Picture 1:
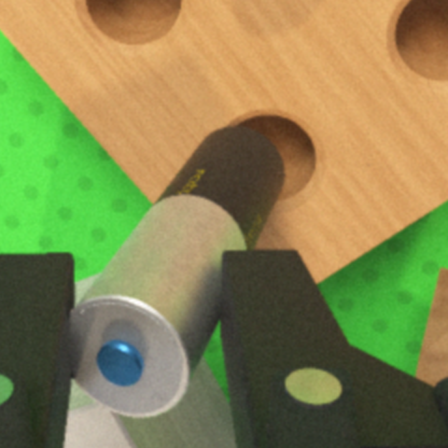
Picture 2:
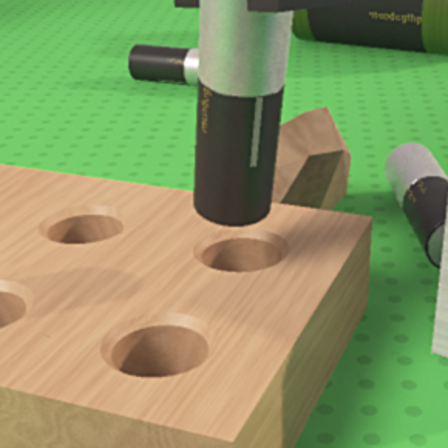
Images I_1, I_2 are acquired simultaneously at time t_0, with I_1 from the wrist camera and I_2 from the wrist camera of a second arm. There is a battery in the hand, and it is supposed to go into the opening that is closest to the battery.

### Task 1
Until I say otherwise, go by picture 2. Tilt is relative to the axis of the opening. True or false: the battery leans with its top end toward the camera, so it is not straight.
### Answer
True
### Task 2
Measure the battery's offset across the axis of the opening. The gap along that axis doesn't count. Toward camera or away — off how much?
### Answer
5.6 mm toward the camera.
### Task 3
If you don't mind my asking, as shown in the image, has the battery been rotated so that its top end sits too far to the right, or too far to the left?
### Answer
Its top end sits 5° too far to the right.
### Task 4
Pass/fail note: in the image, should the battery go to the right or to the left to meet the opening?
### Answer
To the right
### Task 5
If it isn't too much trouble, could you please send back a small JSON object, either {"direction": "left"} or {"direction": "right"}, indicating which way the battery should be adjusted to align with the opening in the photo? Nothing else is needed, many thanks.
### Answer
{"direction": "right"}
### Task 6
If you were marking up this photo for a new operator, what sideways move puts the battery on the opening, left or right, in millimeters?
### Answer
Right, 1.4 mm
